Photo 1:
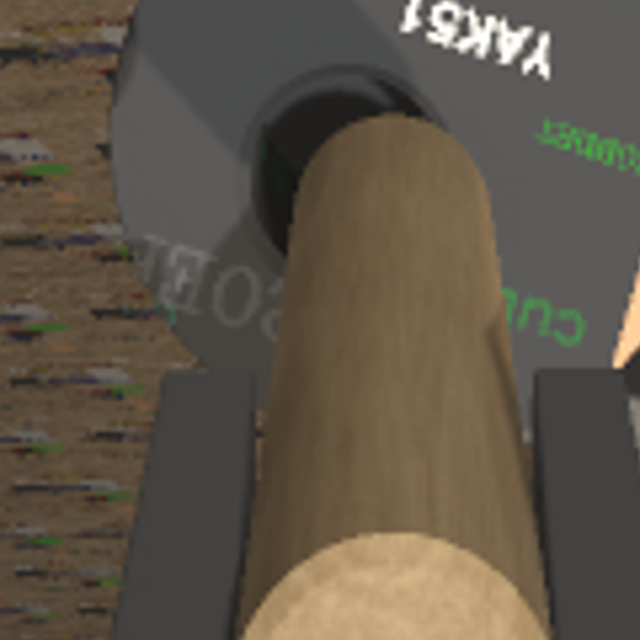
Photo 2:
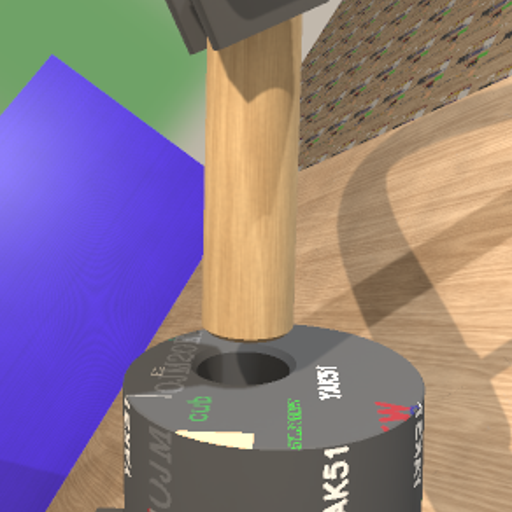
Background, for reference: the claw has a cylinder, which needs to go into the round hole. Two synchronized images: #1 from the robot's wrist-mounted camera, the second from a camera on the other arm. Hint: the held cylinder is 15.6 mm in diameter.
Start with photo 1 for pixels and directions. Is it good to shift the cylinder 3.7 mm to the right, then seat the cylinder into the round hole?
Not yet. That move goes the wrong way. Shift the cylinder 3.7 mm to the left. Then push it straight in.
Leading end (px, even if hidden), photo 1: (392, 215)
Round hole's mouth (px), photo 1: (347, 181)
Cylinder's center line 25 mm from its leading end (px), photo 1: (392, 331)
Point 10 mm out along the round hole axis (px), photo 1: (345, 222)
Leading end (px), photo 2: (247, 328)
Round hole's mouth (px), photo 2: (243, 362)
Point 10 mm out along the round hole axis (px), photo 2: (243, 307)
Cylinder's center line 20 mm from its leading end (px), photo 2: (250, 212)
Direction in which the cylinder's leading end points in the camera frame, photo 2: [-0.02, 1.00, 0.08]
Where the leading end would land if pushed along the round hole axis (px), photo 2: (247, 371)
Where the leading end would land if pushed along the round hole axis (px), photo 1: (392, 184)
